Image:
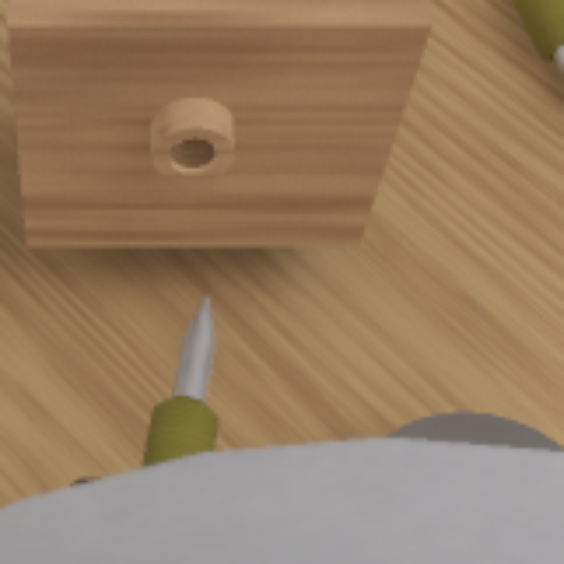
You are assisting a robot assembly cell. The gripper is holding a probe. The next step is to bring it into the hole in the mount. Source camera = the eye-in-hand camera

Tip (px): [206, 297]
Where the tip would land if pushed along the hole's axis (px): [200, 155]
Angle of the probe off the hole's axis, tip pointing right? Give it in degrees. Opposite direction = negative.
11
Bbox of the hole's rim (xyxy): [171, 141, 215, 171]
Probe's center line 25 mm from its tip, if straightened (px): [213, 439]
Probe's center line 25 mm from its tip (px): [181, 438]
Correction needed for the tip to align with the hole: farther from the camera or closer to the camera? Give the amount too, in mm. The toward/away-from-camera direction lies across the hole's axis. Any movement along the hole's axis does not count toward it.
0 mm
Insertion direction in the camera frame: [0.00, -0.91, 0.41]
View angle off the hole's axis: 50°
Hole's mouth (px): [193, 156]
